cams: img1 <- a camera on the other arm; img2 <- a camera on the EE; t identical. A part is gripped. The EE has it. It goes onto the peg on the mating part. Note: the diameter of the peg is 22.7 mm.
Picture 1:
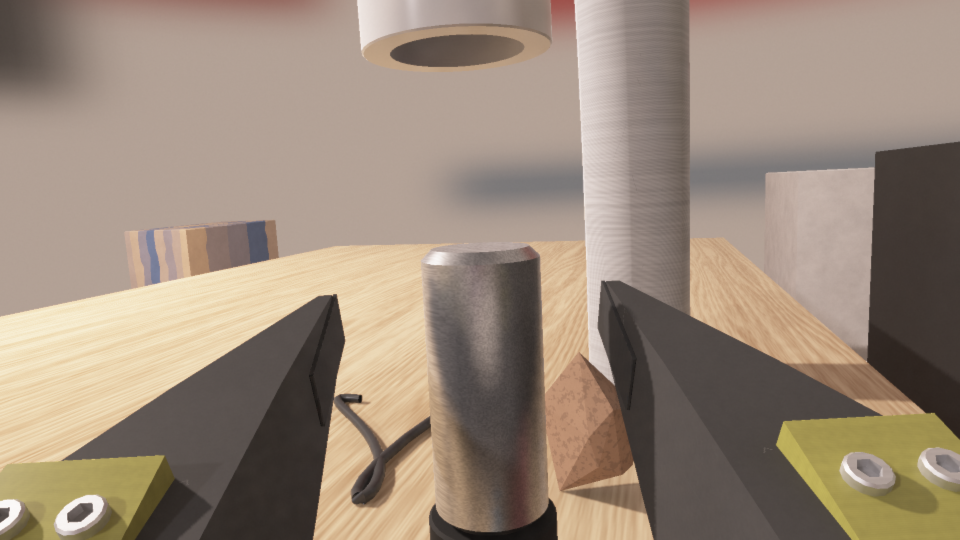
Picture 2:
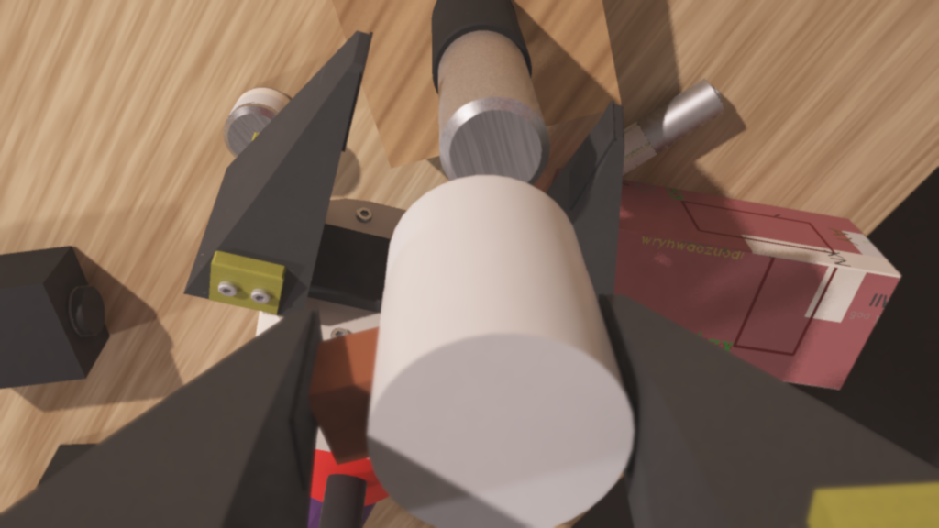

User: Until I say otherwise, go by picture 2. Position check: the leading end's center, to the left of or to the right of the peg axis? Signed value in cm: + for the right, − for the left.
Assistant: -0.5
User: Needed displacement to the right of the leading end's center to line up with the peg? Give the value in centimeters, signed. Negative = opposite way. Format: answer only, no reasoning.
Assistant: +0.5
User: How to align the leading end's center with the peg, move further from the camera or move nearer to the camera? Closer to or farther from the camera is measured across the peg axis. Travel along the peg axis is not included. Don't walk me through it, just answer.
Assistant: nearer
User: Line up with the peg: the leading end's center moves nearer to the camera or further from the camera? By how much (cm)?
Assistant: nearer, 0.5 cm
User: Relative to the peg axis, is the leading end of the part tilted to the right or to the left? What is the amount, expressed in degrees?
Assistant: 0°
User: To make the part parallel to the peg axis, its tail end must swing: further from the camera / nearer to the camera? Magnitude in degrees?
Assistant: further, 1°
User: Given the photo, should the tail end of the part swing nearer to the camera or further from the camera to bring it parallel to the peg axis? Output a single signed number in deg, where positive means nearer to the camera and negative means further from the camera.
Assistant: -1
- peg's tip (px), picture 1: (479, 247)
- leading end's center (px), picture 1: (457, 52)
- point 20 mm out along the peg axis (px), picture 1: (474, 139)
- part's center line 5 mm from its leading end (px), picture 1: (455, 22)
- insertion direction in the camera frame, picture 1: [0.05, 0.99, 0.14]
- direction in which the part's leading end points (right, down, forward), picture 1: [0.06, 0.99, 0.12]
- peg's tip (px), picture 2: (495, 153)
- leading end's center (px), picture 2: (483, 262)
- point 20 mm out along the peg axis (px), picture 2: (502, 196)
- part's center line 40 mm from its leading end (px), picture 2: (498, 413)
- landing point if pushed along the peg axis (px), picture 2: (475, 178)
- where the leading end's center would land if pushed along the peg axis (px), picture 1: (467, 251)
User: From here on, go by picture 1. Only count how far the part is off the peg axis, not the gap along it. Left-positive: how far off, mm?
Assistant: 2 mm
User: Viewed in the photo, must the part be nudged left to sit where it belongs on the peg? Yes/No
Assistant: No
